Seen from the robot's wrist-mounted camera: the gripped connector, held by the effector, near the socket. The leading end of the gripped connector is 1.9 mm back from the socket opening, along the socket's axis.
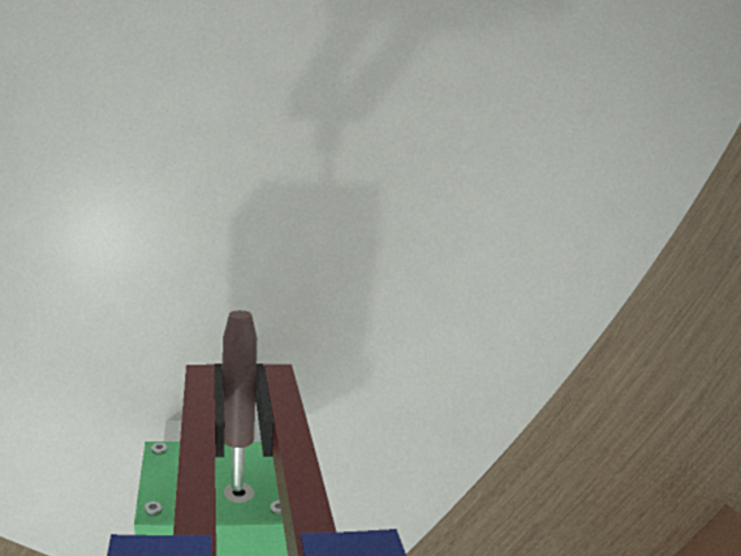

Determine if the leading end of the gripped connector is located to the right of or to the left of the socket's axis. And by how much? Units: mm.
Left, 0.6 mm
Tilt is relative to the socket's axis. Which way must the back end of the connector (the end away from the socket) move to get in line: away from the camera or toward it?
Toward it
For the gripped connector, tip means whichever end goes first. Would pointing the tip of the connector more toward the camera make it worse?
Yes
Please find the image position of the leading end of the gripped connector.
(237, 487)
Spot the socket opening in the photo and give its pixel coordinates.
(238, 492)
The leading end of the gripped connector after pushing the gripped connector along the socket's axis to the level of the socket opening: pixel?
(236, 492)
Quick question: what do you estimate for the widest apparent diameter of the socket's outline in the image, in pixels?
14 px
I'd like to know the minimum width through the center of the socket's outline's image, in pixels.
9 px
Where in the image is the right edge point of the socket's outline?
(245, 492)
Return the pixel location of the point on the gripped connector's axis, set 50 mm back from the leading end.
(240, 338)
